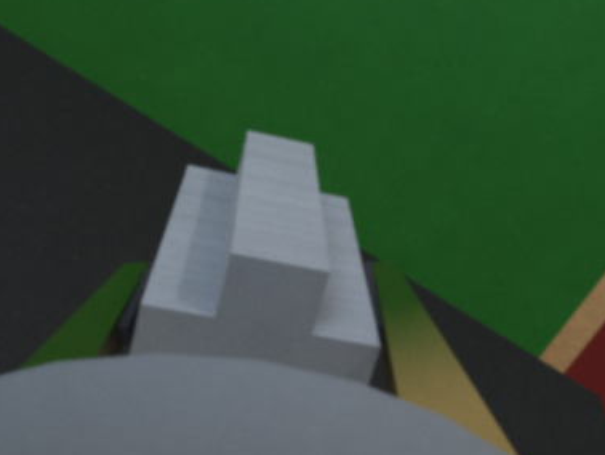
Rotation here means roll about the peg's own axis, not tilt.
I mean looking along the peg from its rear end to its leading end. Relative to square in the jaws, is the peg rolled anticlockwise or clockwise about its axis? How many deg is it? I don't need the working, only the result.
14° clockwise
